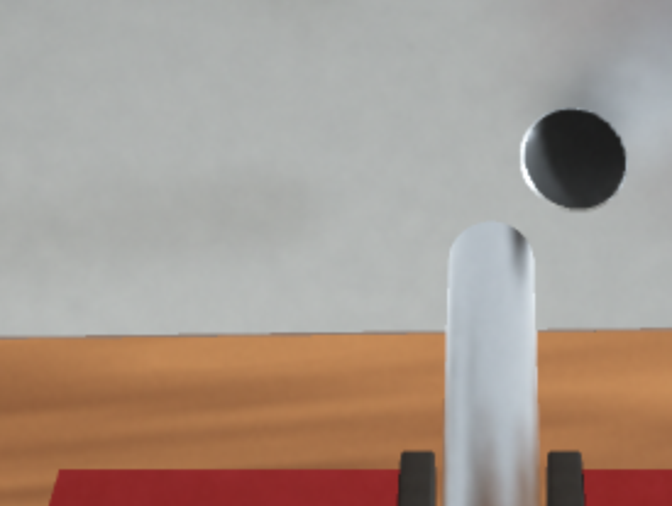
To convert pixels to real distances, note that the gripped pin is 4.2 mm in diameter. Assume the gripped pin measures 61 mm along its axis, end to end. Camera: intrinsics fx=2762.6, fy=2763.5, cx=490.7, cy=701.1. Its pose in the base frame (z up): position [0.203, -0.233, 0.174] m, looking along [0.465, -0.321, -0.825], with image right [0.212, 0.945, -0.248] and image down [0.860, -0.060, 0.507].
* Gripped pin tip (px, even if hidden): [491, 256]
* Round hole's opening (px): [573, 160]
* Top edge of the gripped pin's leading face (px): [491, 228]
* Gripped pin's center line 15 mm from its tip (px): [491, 387]
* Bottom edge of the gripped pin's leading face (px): [491, 285]
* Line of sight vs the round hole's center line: 24°
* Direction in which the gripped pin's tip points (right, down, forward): [0.00, -0.53, 0.85]
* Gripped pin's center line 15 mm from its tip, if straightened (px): [408, 382]
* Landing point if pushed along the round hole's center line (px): [534, 191]
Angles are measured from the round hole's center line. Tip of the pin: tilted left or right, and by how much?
Left by 14°
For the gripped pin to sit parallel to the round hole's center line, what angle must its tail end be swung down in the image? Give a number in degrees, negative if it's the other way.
0
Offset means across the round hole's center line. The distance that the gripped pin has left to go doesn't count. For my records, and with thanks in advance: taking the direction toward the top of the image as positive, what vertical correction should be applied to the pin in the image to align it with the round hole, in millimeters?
+1.9 mm
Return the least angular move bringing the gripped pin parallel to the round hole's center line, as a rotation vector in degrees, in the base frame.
[14, -3, 0]
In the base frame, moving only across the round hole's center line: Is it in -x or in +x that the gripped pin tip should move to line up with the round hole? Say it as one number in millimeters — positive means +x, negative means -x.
-1.4
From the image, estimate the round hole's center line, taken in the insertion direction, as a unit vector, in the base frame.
[0.00, 0.00, -1.00]
